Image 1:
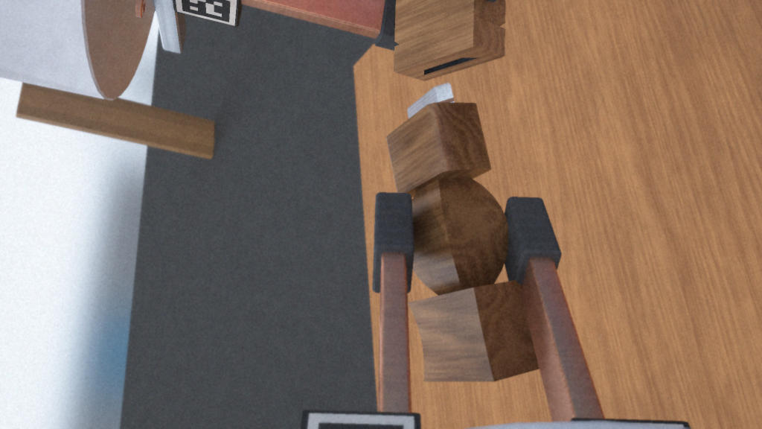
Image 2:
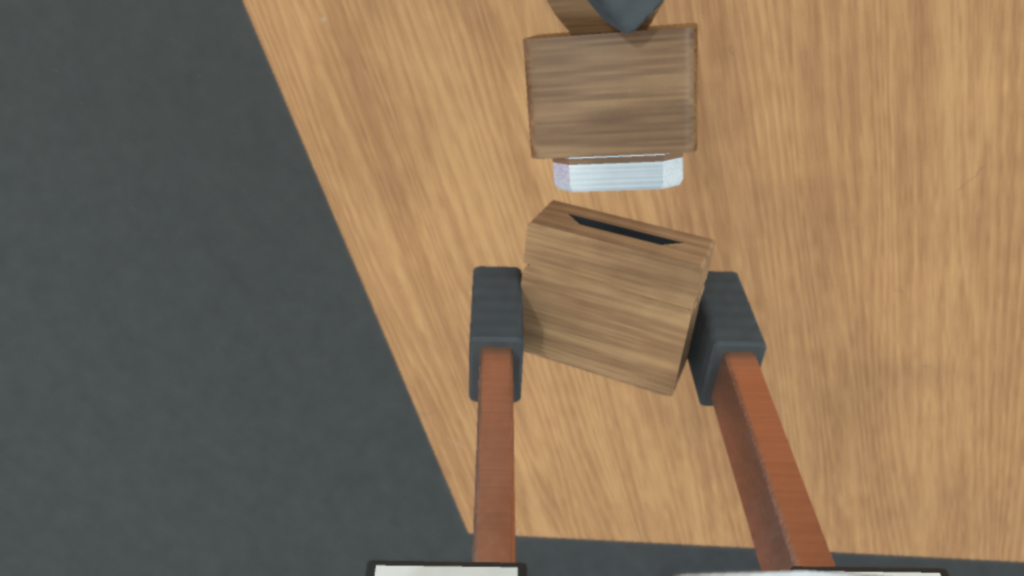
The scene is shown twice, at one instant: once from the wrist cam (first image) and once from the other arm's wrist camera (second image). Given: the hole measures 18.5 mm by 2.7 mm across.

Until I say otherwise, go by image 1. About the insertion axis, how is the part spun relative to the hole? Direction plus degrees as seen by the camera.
CCW 11°

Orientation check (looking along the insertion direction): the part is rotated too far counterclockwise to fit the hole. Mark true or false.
True

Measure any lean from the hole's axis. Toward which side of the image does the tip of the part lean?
Left

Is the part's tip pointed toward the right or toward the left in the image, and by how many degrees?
Toward the left, 13°

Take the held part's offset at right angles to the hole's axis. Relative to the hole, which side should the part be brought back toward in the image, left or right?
Right

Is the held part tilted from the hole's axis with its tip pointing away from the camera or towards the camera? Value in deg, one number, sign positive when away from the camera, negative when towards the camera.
5

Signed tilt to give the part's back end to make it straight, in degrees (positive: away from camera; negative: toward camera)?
+5°

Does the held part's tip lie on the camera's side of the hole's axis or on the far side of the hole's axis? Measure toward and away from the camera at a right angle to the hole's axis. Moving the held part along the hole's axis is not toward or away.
camera's side
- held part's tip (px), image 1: (424, 98)
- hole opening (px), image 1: (446, 65)
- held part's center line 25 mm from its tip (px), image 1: (446, 201)
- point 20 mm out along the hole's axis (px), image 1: (444, 147)
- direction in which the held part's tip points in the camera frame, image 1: [-0.19, -0.97, 0.18]
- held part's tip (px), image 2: (617, 188)
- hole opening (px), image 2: (622, 231)
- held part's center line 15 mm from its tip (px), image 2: (613, 76)
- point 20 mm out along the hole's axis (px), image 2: (644, 101)
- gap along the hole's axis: 9.5 mm
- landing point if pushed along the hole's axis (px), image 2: (606, 249)
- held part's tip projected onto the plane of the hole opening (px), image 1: (425, 58)
